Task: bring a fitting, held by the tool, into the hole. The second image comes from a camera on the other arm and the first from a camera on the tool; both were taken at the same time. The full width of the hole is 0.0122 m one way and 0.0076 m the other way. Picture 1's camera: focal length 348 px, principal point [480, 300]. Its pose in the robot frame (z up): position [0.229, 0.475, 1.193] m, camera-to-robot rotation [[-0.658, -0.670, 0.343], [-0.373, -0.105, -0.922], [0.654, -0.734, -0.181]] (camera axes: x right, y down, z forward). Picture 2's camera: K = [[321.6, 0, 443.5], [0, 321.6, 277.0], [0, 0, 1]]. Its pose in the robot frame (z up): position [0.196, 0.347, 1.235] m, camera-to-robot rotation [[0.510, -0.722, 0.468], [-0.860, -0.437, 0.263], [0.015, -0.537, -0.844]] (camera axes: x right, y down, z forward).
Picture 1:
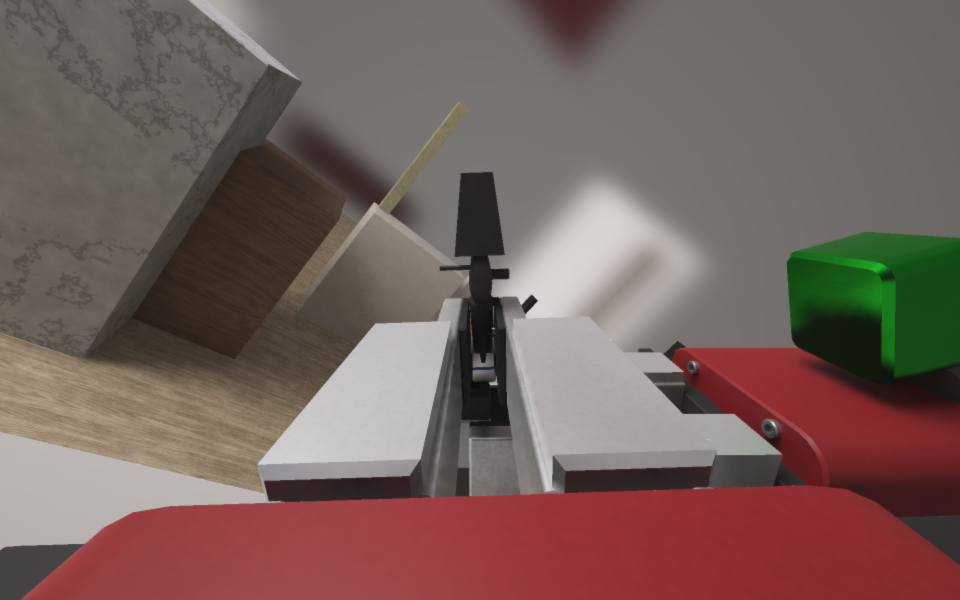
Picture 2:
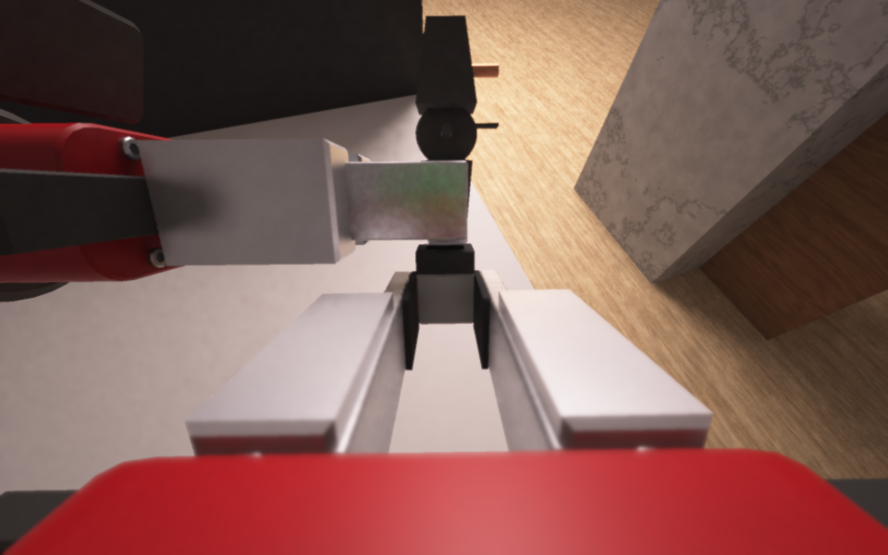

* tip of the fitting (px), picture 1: [483, 372]
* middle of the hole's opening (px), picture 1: [467, 381]
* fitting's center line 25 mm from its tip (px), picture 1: [480, 292]
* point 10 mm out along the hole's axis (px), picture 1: [466, 350]
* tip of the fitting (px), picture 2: [447, 242]
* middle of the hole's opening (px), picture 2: [444, 247]
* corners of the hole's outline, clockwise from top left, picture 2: [426, 245], [463, 244], [464, 249], [425, 249]
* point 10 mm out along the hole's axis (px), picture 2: [444, 215]
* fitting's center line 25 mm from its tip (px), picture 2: [446, 154]
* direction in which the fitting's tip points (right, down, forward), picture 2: [0.01, 0.97, 0.25]
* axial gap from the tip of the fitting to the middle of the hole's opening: 2.4 mm
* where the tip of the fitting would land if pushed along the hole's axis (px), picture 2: [447, 250]
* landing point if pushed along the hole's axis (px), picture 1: [483, 380]
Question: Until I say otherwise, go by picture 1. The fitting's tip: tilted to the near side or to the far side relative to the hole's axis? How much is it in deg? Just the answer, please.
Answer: 0°
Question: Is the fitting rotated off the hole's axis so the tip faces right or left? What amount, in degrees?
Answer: 2° right
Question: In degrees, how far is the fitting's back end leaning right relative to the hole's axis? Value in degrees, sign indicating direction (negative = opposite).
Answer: -2
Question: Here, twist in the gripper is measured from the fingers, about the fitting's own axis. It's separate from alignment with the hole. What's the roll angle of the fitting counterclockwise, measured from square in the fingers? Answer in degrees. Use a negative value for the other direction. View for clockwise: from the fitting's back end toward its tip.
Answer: 0
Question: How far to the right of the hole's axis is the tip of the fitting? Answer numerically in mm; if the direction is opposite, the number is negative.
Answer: 4.9
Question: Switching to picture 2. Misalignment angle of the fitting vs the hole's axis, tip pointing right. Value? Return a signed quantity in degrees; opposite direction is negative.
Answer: 0
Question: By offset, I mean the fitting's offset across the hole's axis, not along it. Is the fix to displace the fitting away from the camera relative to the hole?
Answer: Yes
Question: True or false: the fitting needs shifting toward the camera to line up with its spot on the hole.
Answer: False
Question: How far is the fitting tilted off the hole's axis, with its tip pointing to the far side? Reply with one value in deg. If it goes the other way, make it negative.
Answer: -2
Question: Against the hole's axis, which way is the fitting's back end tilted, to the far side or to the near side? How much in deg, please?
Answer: 2° to the far side
